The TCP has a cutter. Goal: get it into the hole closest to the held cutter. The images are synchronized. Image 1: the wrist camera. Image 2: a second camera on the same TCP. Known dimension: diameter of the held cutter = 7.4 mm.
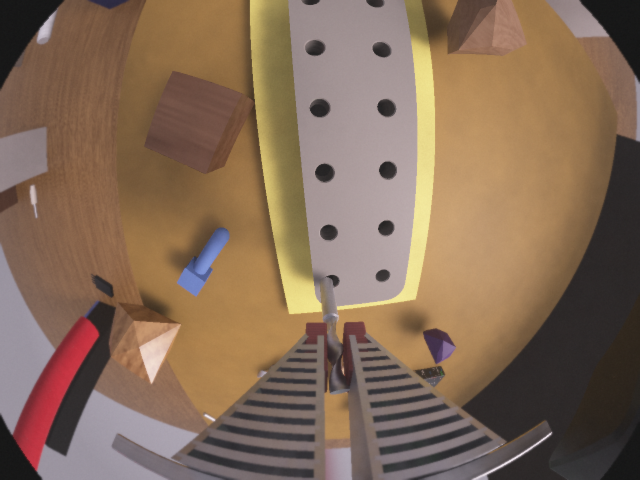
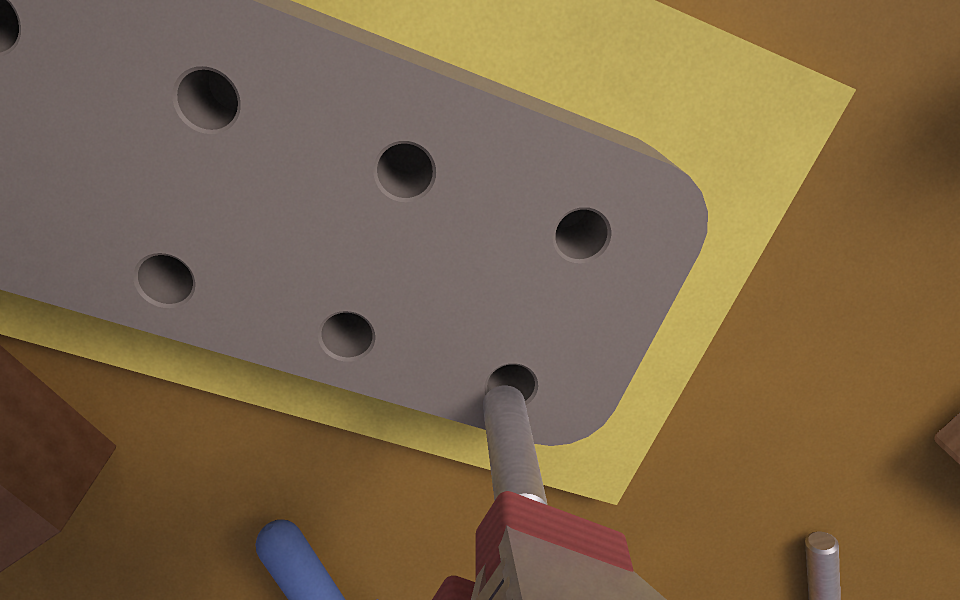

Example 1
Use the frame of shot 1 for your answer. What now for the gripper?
Move the cutter 3.1 mm right. Then slide it straight in.
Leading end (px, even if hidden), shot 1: (325, 281)
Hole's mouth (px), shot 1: (331, 281)
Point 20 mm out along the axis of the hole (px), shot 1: (335, 305)
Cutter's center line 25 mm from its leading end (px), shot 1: (329, 312)
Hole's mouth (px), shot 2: (511, 386)
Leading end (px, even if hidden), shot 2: (503, 401)
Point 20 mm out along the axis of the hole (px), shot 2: (525, 457)
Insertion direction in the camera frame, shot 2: [-0.06, -0.41, 0.91]
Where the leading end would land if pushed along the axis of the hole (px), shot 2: (503, 400)
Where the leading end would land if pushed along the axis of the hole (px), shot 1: (325, 281)
